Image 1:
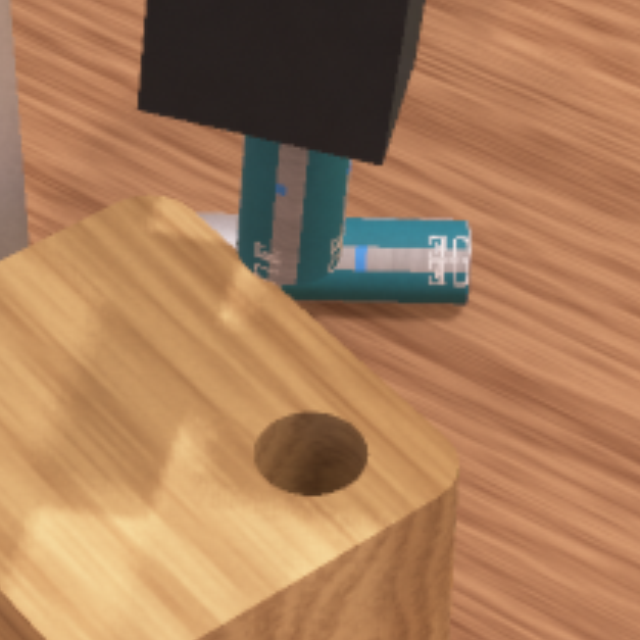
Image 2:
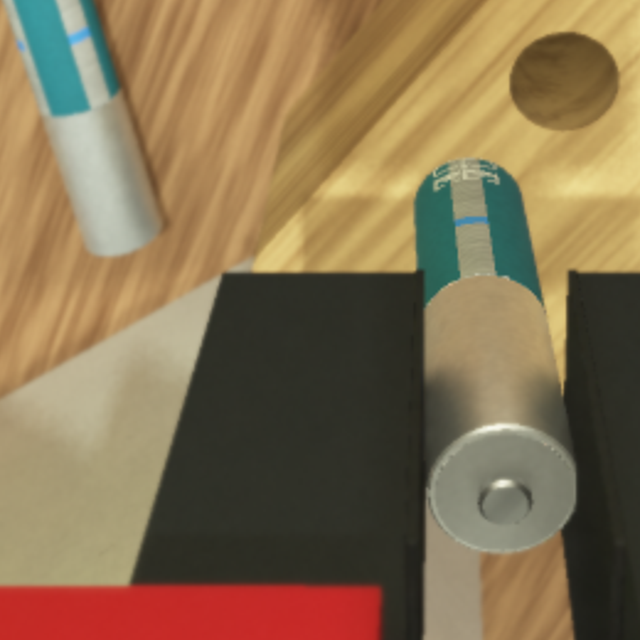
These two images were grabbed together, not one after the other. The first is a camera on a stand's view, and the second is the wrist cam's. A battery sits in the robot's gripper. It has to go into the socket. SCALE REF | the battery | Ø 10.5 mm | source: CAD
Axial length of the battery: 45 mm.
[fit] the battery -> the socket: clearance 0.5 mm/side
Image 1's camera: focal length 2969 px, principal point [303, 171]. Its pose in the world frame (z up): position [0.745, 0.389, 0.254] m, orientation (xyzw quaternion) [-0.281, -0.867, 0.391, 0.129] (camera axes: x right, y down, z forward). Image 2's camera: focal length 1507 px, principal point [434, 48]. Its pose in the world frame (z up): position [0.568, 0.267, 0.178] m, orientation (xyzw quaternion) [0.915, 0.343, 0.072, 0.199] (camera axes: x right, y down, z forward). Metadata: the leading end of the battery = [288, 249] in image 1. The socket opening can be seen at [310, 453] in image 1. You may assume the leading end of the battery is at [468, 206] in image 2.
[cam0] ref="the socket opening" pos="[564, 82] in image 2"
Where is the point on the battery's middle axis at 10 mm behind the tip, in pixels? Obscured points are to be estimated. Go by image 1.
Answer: [295, 178]
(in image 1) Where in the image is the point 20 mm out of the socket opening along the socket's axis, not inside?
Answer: [311, 309]
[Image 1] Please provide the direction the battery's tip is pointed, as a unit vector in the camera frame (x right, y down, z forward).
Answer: [-0.07, 0.71, 0.70]
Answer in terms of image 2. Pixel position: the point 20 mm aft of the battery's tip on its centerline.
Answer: [481, 313]
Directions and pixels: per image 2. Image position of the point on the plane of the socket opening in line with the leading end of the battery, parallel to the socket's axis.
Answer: [465, 121]
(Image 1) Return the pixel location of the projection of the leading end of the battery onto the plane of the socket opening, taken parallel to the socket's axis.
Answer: [288, 374]
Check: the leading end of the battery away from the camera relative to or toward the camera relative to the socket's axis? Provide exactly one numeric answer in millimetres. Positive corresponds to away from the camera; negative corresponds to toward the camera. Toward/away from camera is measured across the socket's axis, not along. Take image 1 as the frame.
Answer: 11.0
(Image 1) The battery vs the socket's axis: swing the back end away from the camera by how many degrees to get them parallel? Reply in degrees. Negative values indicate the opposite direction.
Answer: 3
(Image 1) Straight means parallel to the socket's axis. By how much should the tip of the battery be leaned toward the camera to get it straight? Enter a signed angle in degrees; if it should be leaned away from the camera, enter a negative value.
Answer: 3°
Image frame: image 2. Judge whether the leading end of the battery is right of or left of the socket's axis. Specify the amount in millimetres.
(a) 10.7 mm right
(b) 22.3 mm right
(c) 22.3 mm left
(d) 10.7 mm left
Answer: d
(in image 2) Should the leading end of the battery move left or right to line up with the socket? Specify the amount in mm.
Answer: 10.7 mm right
